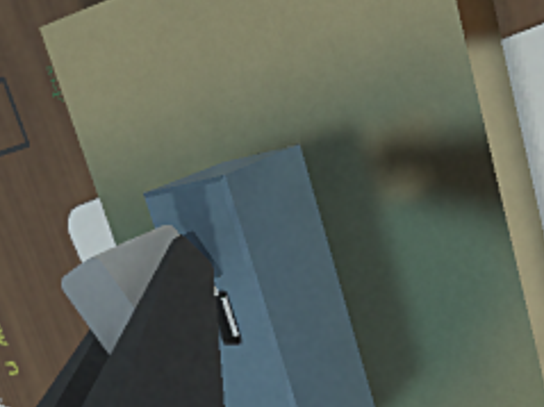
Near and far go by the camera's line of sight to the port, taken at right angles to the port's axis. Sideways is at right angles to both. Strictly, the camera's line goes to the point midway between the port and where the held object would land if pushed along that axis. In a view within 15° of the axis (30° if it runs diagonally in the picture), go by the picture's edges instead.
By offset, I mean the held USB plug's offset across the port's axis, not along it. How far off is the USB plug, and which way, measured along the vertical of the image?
14.9 mm toward the top

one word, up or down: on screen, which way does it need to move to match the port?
down

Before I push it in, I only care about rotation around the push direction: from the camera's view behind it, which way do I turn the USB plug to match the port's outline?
Clockwise

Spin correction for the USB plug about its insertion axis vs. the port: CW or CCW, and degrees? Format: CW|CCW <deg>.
CW 21

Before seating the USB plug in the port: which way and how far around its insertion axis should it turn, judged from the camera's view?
clockwise 21°

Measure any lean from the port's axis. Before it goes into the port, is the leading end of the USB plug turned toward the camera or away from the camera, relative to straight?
away

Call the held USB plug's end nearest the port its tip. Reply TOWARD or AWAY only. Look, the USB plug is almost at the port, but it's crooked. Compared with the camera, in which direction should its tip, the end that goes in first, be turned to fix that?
TOWARD

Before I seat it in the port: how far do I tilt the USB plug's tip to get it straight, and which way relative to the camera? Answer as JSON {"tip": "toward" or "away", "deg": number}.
{"tip": "toward", "deg": 16}
